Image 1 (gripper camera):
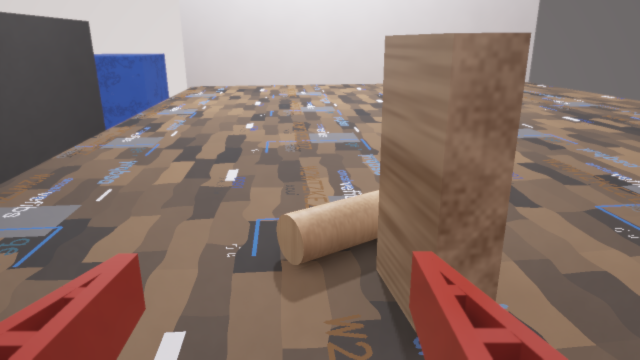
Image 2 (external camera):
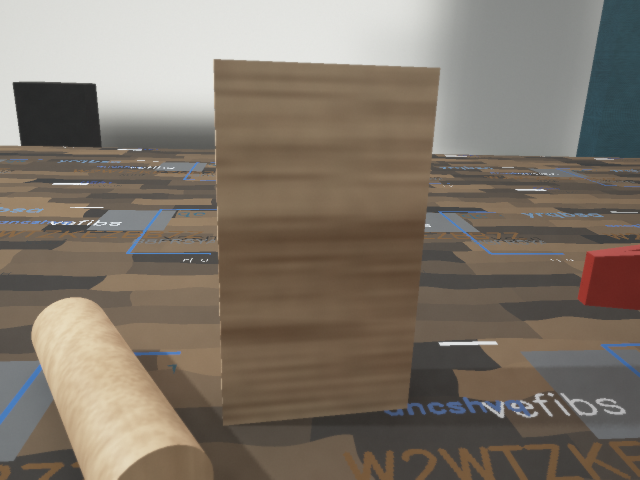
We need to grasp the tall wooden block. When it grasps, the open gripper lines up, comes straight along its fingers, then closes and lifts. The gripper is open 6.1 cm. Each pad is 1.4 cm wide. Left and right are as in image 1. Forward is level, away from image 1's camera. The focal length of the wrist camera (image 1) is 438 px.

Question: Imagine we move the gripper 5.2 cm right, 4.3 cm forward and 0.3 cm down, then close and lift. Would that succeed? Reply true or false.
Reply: false

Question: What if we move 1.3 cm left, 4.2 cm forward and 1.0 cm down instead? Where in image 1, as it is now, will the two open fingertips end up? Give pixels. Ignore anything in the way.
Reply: (157, 242) and (344, 240)

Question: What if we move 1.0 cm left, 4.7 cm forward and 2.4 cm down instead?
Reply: (174, 272) and (350, 271)

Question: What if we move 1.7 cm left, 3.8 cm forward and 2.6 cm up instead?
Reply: (121, 135) and (331, 134)

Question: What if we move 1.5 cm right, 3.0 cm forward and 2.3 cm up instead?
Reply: (228, 149) and (449, 148)
